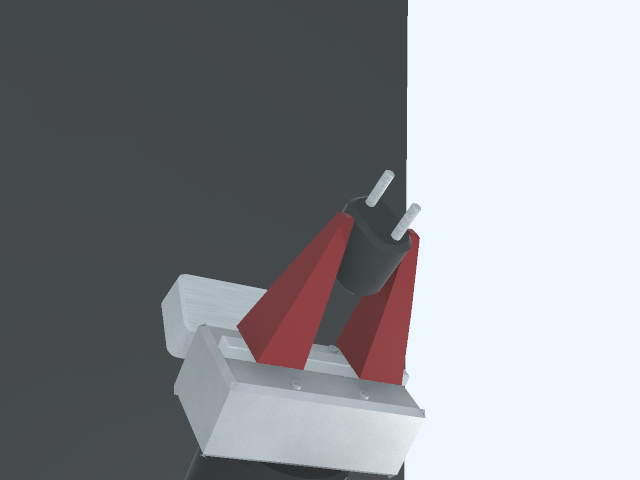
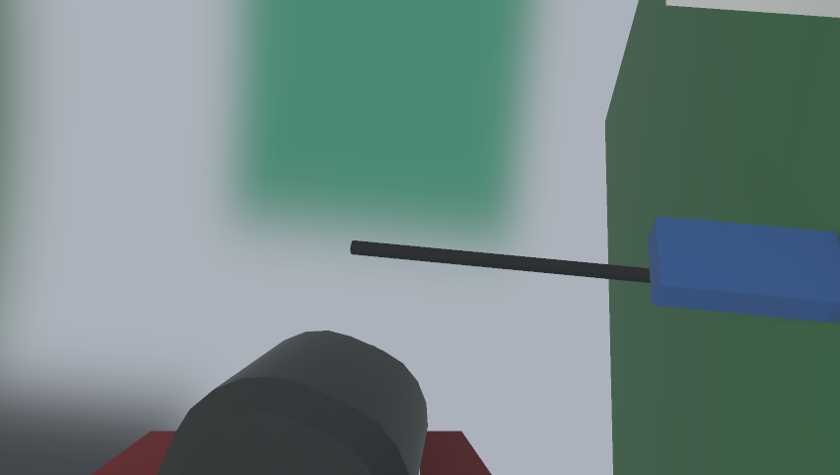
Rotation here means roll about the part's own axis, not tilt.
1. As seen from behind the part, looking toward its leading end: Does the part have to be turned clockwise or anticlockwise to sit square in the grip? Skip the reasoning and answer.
Anticlockwise
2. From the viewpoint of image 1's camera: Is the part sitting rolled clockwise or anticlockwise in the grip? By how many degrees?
Anticlockwise, 23.3°
